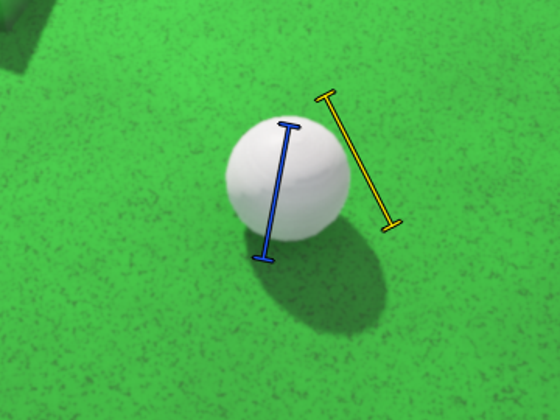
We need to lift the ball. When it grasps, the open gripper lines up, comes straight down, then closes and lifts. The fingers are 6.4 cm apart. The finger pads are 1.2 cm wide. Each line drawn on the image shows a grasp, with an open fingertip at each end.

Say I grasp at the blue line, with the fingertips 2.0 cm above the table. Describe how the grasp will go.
It's held firmly, and lifts cleanly.
